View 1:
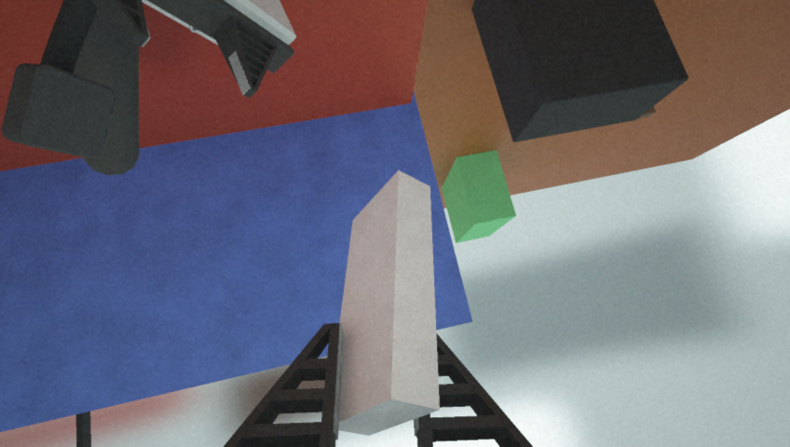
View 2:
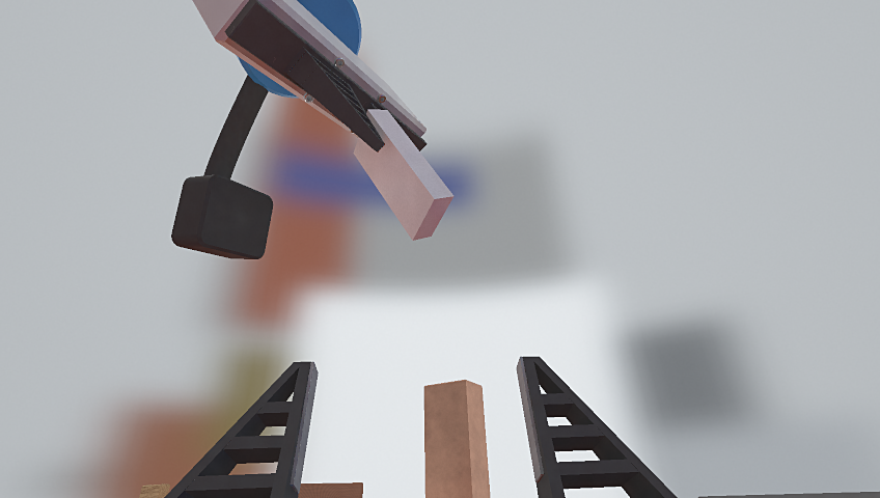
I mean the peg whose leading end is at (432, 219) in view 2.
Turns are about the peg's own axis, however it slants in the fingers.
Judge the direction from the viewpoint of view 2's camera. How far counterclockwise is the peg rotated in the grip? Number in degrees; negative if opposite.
32

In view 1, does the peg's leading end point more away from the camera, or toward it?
away

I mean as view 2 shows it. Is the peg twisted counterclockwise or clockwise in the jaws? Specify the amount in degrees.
counterclockwise, 32°

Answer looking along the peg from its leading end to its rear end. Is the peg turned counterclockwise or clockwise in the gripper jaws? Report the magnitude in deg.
counterclockwise, 32°

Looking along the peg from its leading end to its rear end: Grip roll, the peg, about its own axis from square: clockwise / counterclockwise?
counterclockwise
